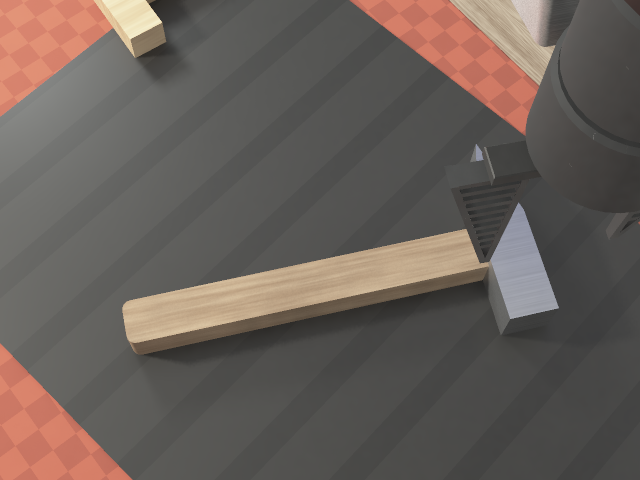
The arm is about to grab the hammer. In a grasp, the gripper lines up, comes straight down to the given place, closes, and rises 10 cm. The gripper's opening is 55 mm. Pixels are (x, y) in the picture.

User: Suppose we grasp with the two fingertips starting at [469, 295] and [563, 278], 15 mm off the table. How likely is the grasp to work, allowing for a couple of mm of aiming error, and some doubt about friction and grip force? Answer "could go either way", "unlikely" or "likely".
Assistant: likely
